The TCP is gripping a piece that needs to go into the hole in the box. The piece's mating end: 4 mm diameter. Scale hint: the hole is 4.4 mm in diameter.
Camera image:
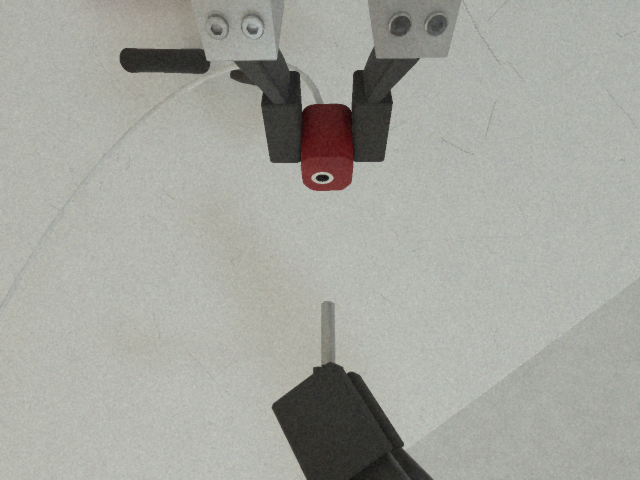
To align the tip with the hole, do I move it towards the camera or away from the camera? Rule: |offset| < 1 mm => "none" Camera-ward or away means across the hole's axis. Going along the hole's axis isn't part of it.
Towards

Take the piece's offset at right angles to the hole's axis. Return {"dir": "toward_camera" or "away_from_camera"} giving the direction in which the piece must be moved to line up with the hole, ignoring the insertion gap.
{"dir": "toward_camera"}
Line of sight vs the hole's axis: 58.1 deg
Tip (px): [327, 302]

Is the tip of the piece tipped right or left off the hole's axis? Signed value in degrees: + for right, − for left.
0.0
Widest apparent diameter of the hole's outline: 14 px
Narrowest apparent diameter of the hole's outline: 7 px
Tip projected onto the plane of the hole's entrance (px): [327, 182]
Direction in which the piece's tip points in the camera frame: [0.00, -0.92, 0.39]
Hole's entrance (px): [322, 178]
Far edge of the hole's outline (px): [322, 181]
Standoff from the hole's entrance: 40 mm
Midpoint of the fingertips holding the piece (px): [319, 388]
